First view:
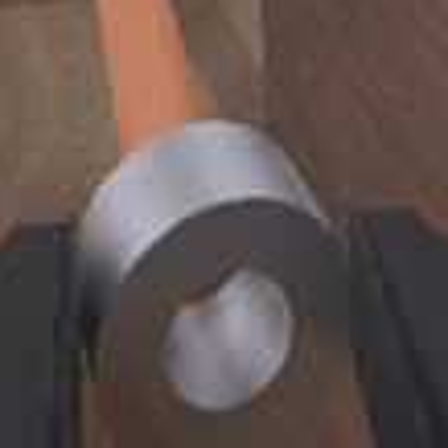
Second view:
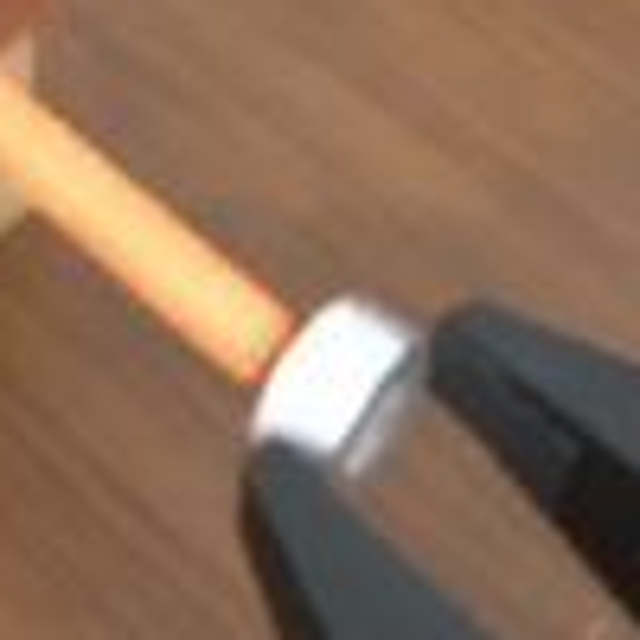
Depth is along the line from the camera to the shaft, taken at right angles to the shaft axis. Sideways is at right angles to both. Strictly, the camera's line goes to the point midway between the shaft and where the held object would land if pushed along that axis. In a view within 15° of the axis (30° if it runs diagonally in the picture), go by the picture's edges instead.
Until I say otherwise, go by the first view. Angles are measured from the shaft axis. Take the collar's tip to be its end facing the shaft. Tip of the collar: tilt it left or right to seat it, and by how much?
Right by 7.5°
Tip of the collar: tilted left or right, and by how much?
Left by 7.5°
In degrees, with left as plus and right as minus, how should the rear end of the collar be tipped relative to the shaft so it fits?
+7.5°
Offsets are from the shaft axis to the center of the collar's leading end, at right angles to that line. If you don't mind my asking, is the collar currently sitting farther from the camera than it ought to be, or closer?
farther
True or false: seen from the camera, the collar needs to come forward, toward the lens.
True
